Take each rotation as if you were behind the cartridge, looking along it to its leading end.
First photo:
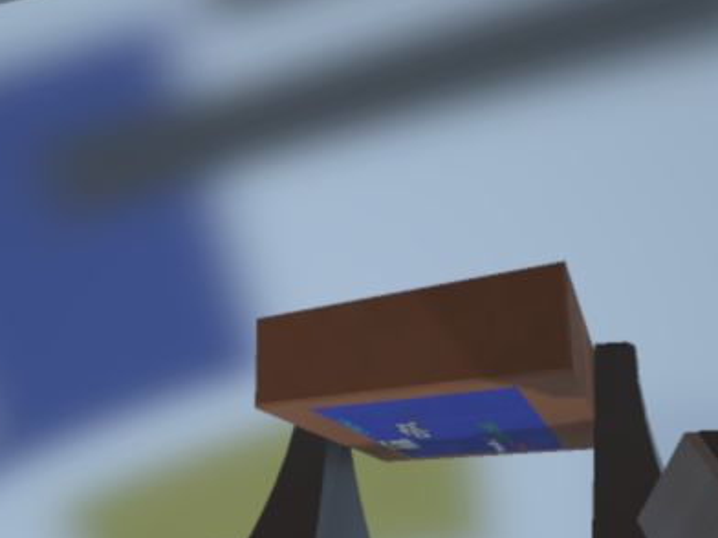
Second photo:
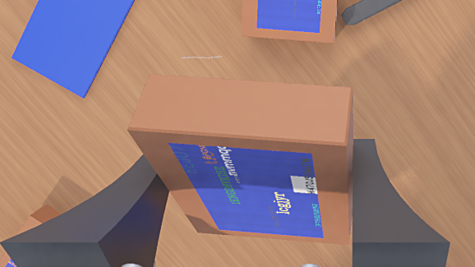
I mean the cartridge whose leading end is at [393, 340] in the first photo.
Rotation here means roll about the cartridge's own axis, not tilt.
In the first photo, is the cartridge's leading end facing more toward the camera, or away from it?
Toward
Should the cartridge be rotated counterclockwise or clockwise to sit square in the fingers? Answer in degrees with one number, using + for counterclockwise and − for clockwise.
5
